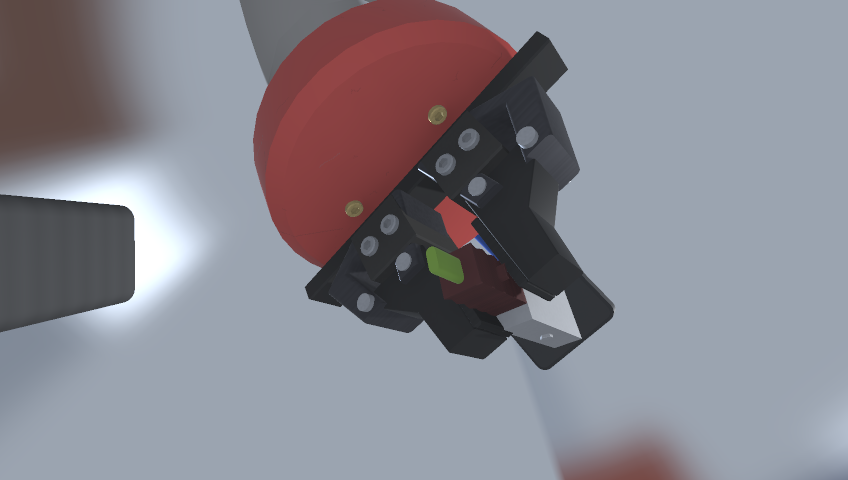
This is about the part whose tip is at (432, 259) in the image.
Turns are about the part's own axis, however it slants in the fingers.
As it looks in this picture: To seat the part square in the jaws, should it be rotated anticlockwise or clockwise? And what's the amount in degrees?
20° anticlockwise
